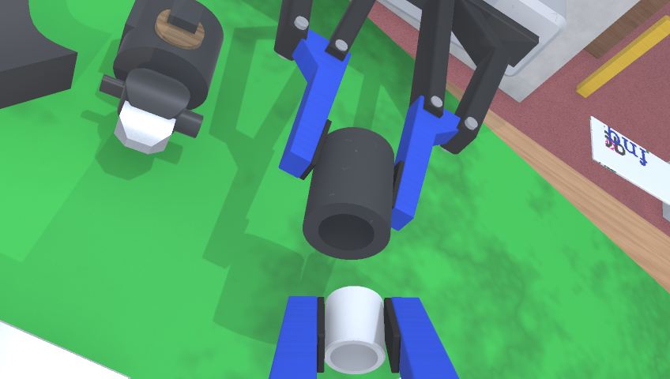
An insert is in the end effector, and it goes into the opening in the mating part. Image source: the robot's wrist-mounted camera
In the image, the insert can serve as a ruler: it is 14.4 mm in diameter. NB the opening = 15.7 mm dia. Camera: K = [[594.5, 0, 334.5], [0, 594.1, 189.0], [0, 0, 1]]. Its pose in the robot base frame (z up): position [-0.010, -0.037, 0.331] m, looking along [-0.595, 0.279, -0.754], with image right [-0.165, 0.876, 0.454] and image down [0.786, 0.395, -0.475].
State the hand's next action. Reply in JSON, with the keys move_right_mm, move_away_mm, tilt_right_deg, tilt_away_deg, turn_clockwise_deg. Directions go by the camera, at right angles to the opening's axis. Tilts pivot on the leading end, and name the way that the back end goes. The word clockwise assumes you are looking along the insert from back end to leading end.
{"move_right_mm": -4.1, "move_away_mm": 0.7, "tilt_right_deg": -4, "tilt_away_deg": 6, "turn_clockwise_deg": 0}
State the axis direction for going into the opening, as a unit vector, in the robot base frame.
[-0.99, 0.00, -0.13]
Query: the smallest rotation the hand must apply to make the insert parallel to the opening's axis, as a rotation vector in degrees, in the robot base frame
[0, 7, -1]
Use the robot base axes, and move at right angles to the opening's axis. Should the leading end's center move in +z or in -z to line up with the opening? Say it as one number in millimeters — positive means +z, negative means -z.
-2
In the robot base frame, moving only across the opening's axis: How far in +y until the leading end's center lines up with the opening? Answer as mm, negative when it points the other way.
-3
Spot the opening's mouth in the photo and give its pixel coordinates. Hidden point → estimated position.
(346, 232)
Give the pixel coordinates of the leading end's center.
(354, 304)
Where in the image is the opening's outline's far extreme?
(344, 250)
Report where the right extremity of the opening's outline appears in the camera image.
(374, 235)
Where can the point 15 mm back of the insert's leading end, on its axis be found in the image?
(354, 357)
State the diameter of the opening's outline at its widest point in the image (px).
57 px
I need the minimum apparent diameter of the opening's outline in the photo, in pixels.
36 px
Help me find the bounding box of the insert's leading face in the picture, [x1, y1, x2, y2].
[325, 286, 383, 322]
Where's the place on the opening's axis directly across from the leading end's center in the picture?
(337, 304)
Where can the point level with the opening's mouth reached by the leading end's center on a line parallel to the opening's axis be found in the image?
(361, 232)
